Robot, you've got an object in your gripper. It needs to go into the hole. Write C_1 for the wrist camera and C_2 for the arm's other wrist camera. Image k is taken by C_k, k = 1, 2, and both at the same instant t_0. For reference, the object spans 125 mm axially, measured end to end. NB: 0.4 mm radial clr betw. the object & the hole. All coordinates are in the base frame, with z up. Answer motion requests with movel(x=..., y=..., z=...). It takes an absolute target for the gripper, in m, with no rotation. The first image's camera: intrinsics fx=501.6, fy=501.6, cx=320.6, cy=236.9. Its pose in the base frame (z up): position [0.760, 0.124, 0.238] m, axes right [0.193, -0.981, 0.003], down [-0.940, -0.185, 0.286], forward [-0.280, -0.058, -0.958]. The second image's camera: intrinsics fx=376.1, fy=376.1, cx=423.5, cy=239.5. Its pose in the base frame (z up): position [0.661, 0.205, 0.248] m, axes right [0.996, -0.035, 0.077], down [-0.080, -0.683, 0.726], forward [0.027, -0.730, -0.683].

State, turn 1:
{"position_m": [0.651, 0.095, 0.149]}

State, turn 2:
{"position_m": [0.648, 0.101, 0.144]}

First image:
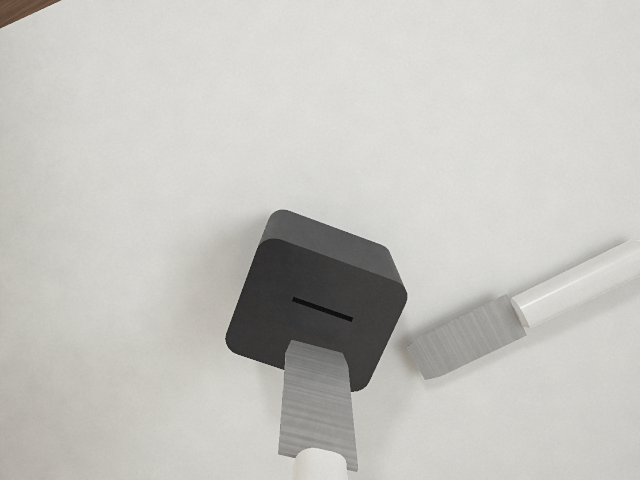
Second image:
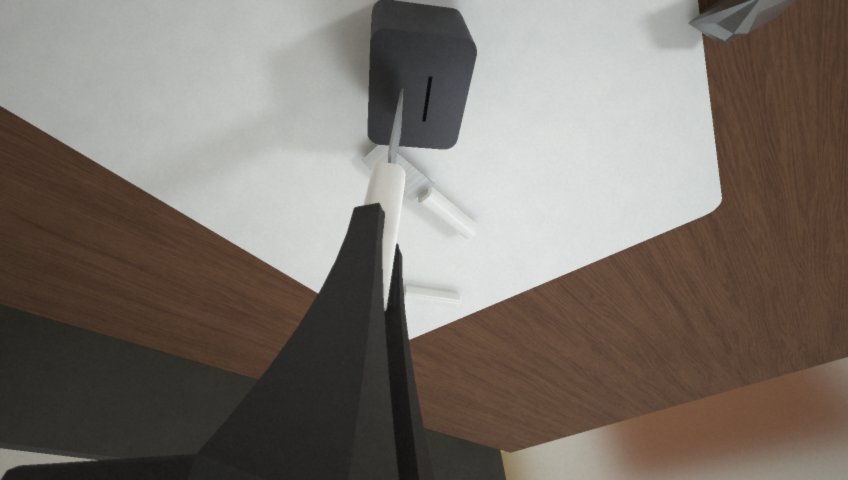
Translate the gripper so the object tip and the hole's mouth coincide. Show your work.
Now at [0.648, 0.101, 0.144]
Move by [0.014, 0.000, -0.006]
x: 0.648 + 0.014 = 0.662
y: 0.101 + 0.000 = 0.101
z: 0.144 - 0.006 = 0.138
=> movel(x=0.662, y=0.101, z=0.138)
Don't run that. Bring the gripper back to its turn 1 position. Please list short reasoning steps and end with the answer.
Now at [0.648, 0.101, 0.144]
Move by [0.003, -0.006, 0.005]
x: 0.648 + 0.003 = 0.651
y: 0.101 - 0.006 = 0.095
z: 0.144 + 0.005 = 0.149
=> movel(x=0.651, y=0.095, z=0.149)
